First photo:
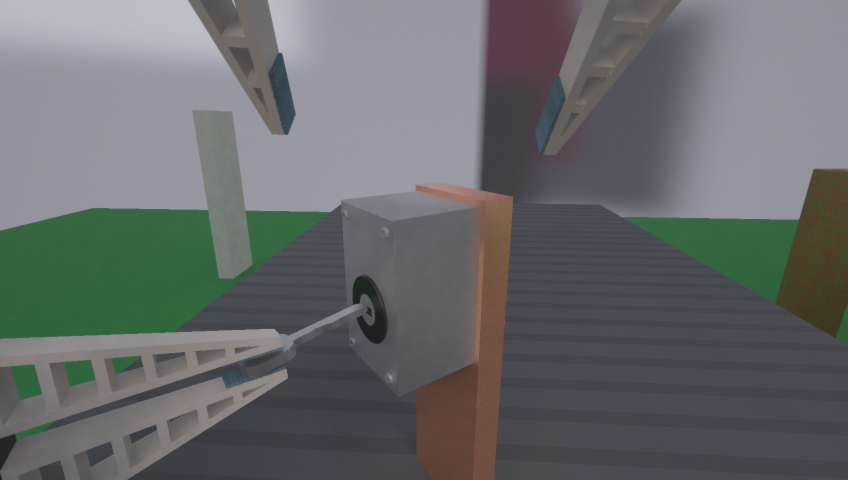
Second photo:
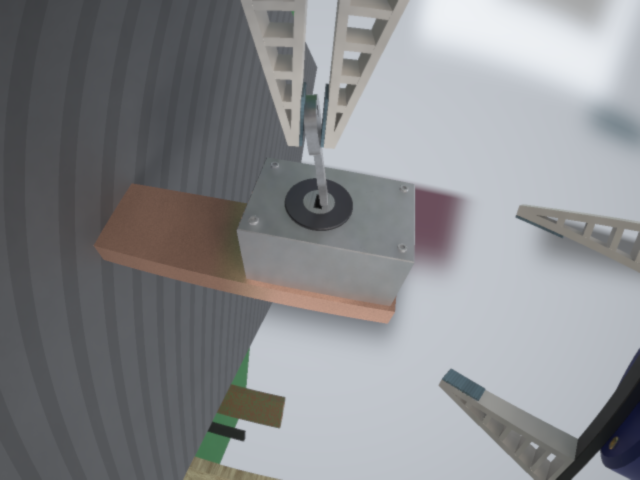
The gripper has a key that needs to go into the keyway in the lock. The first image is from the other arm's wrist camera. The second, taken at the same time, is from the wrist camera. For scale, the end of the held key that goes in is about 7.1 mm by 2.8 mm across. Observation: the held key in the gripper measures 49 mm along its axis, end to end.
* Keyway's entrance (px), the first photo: (367, 309)
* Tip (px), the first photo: (366, 306)
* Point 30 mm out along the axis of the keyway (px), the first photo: (293, 331)
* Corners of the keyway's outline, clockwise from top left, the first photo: (362, 302), (371, 309), (371, 317), (363, 310)
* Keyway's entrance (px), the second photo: (319, 201)
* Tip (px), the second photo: (324, 203)
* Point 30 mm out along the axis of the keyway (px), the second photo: (325, 145)
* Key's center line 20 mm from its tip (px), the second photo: (319, 168)
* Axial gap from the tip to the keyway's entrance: 1.3 mm
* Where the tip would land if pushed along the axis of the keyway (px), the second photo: (324, 205)
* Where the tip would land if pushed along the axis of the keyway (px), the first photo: (368, 305)

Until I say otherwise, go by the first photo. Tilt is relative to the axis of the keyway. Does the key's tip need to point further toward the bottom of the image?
Yes

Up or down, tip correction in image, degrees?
Down 9°

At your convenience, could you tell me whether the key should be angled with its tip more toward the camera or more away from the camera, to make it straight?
Away

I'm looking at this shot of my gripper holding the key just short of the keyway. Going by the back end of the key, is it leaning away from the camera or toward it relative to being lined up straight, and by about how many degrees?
Away from the camera, 3°

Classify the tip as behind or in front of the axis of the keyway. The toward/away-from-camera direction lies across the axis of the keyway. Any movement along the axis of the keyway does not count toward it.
In front

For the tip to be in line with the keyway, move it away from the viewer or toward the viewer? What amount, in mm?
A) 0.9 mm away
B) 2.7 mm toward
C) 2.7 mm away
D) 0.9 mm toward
C

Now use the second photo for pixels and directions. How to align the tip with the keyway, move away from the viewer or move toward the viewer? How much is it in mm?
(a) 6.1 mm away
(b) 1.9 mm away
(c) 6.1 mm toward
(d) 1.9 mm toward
b

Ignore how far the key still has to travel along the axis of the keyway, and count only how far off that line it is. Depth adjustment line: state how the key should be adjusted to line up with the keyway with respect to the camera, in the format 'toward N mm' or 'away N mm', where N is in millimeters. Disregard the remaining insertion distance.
away 1.9 mm
